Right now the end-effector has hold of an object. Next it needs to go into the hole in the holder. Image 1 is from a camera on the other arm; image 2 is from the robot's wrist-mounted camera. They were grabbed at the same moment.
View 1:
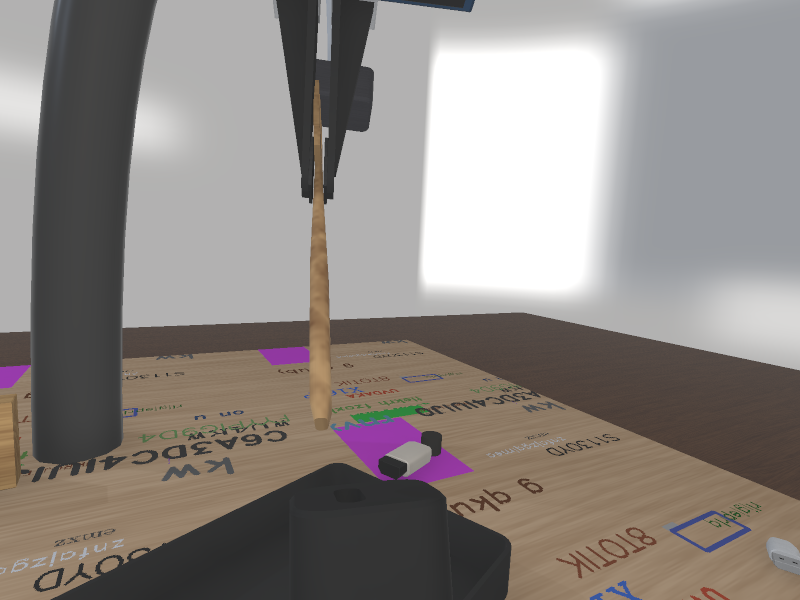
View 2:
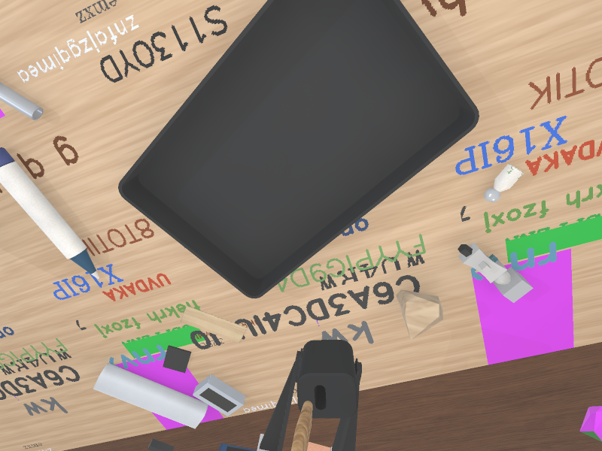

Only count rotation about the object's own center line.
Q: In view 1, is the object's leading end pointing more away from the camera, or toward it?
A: toward
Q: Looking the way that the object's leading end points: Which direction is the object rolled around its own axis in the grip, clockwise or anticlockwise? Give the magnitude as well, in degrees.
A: clockwise, 3 deg
